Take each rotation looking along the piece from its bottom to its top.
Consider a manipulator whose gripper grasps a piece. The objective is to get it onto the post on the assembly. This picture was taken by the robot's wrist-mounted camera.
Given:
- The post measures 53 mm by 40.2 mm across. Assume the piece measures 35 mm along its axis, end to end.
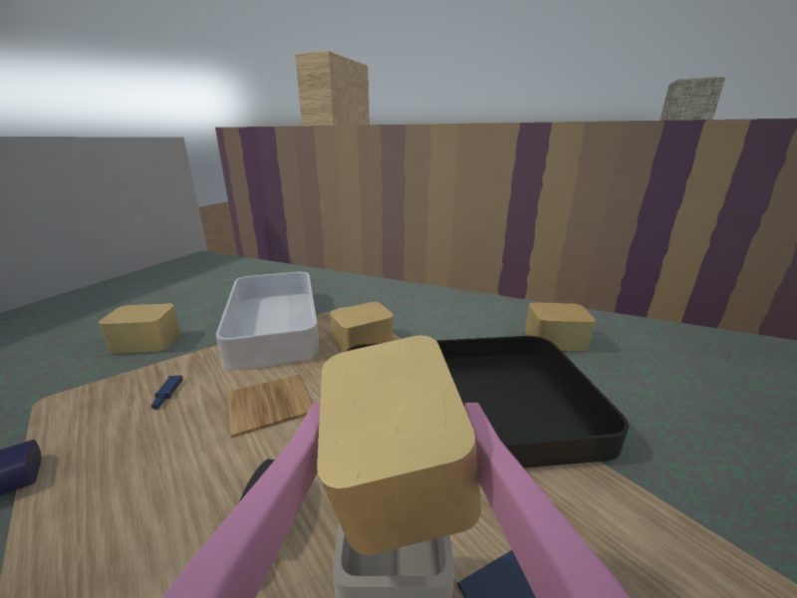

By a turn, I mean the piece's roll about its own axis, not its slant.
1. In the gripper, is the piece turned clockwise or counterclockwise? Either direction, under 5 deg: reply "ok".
clockwise
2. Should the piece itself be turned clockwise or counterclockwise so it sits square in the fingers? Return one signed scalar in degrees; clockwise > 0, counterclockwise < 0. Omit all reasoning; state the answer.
-8
